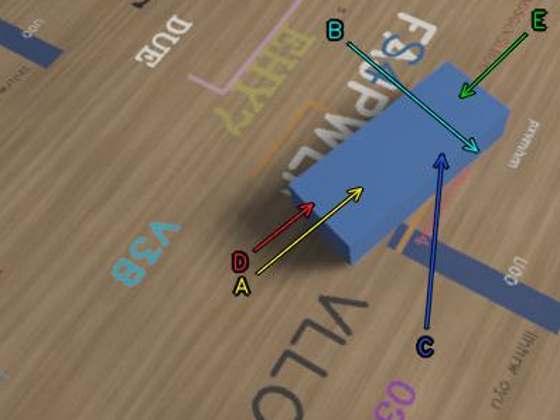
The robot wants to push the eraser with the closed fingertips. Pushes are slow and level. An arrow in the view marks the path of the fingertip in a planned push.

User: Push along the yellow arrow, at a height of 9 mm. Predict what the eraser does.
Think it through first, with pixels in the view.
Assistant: The push goes from [257, 273] to [360, 188].
In the view, it goes mostly right.
The center of mass is at [401, 158].
The push's line passes through the center of mass.
Pushing right, through the center of mass, slides it with almost no turn.
Answer: It slides along with almost no turn.
